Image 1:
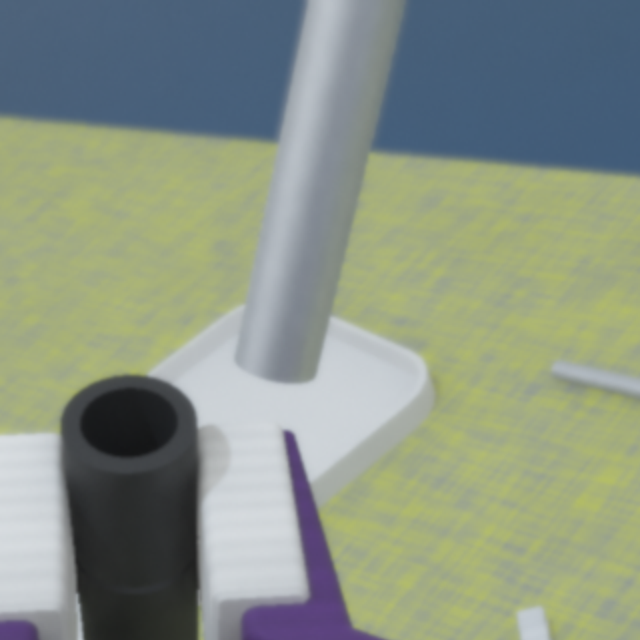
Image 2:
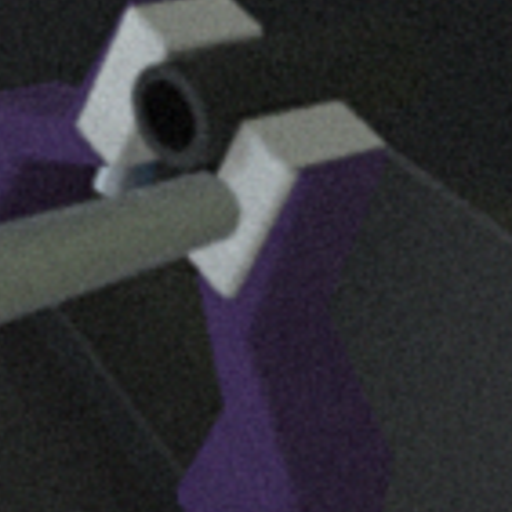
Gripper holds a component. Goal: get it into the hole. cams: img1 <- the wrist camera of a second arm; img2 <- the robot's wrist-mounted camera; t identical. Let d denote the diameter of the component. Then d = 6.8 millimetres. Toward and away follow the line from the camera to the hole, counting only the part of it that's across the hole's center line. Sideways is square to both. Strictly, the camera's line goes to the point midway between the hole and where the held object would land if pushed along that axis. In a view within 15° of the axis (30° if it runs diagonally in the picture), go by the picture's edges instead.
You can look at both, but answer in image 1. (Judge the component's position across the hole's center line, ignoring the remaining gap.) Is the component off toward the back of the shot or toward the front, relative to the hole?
Toward the back

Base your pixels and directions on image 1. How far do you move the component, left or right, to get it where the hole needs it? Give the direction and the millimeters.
11.9 mm left

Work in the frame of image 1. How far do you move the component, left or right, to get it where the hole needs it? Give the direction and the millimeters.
11.9 mm left

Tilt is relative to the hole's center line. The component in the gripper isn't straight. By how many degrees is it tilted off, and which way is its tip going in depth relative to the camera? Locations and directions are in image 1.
21°, tip toward the camera

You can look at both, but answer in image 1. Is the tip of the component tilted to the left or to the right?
The tip is tilted to the left.

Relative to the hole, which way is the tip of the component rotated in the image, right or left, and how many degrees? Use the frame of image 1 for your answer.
Left, 11 degrees

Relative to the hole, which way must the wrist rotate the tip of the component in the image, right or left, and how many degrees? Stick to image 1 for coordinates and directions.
Right, 11 degrees
